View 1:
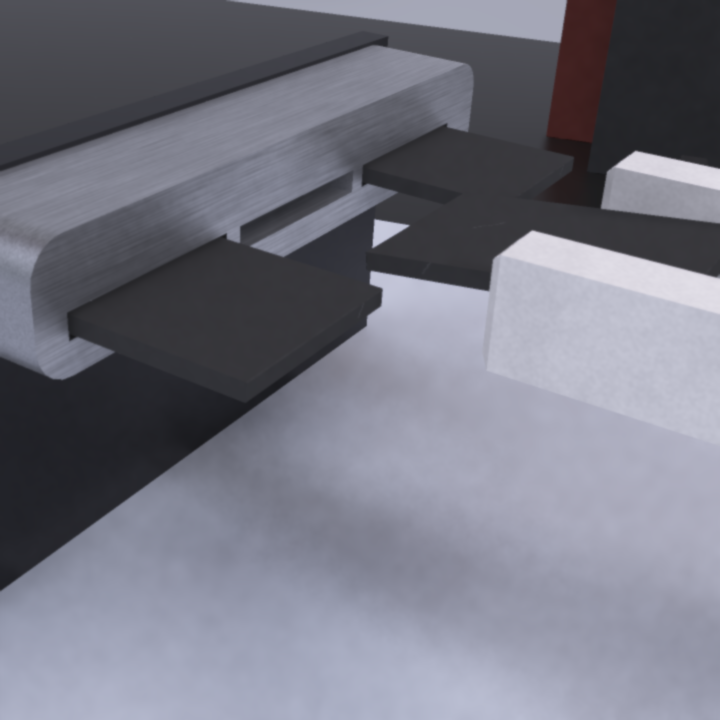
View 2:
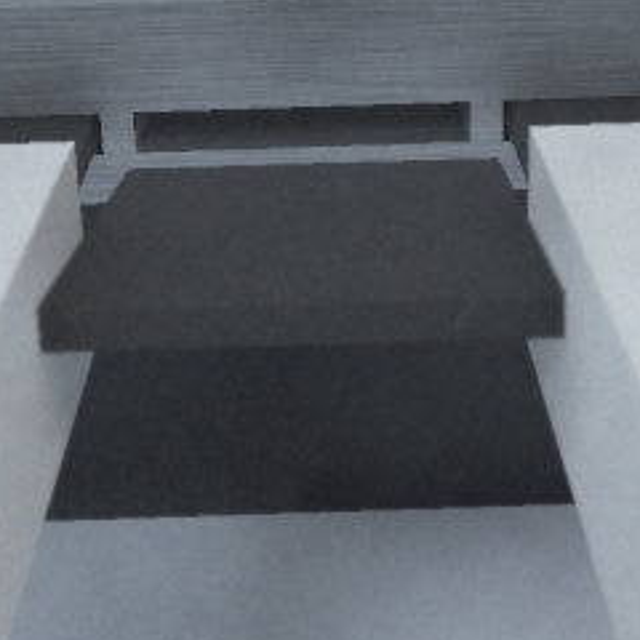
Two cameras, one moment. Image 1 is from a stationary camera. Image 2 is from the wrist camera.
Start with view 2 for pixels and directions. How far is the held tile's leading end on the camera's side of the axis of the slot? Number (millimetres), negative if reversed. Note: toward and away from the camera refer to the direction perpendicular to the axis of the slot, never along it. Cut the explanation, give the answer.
2.1
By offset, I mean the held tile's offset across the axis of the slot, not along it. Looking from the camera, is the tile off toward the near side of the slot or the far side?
Near side
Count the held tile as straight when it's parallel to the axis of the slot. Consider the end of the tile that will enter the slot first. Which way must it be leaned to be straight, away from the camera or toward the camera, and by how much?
Toward the camera, 8°
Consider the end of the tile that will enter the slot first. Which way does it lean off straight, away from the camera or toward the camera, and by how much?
Away from the camera, 8°
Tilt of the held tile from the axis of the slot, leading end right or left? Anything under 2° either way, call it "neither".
neither
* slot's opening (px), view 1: [300, 207]
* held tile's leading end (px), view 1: [418, 228]
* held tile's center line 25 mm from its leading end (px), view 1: [550, 247]
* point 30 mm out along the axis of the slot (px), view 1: [442, 249]
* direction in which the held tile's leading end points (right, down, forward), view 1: [-0.85, -0.19, 0.49]
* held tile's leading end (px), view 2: [313, 179]
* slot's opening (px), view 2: [302, 127]
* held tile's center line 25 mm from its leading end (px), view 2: [308, 235]
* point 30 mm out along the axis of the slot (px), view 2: [300, 218]
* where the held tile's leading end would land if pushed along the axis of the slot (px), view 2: [313, 109]
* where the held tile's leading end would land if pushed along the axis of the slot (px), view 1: [304, 195]
